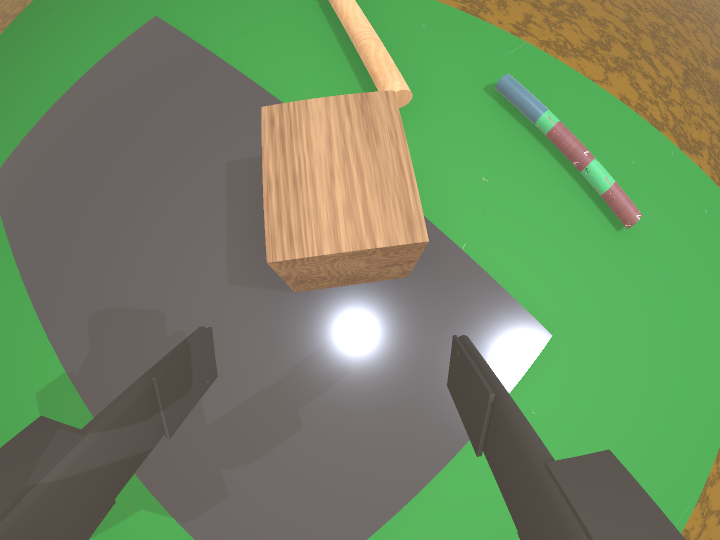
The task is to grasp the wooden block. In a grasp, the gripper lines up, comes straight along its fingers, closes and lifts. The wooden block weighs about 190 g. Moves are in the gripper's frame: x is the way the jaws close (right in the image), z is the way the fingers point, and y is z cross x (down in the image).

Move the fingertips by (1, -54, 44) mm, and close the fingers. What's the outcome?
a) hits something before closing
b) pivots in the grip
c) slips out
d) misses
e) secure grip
e

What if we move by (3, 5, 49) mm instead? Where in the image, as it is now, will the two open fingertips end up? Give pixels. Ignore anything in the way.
(259, 321) and (431, 326)

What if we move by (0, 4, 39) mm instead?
(248, 326) and (429, 331)

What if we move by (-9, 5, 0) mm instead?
(194, 363) and (422, 374)

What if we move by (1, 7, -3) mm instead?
(215, 375) and (450, 384)
